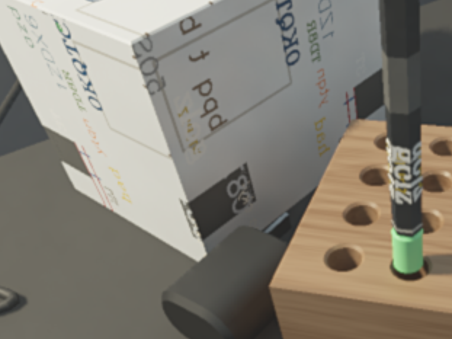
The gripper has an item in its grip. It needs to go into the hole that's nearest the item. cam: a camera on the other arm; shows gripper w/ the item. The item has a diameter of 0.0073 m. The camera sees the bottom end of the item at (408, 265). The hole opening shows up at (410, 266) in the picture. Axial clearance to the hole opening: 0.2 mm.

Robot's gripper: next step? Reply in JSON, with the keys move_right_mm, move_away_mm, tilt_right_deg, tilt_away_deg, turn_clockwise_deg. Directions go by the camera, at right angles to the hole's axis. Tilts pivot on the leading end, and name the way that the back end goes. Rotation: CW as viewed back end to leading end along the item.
{"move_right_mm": 0.6, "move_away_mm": -0.3, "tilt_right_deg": 0, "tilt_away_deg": 1, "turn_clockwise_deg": 0}
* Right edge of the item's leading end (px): (419, 264)
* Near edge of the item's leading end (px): (408, 272)
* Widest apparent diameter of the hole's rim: 36 px
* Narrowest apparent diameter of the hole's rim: 25 px
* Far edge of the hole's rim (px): (410, 253)
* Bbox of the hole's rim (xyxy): [392, 253, 429, 279]
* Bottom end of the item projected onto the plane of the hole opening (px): (408, 265)
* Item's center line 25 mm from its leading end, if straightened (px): (405, 183)
